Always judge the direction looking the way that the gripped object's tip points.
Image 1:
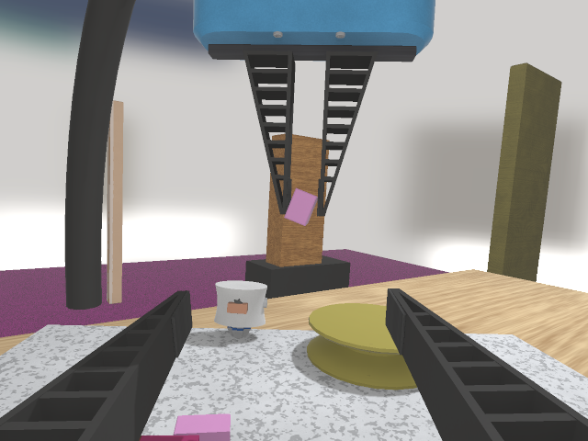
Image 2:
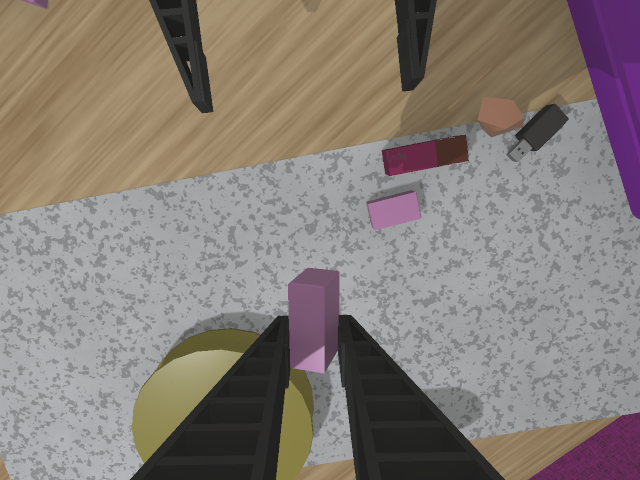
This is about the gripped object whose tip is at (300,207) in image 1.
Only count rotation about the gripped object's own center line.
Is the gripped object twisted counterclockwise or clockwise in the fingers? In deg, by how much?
Counterclockwise, 20°
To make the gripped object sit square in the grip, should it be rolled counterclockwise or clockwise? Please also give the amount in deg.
Clockwise, 20°
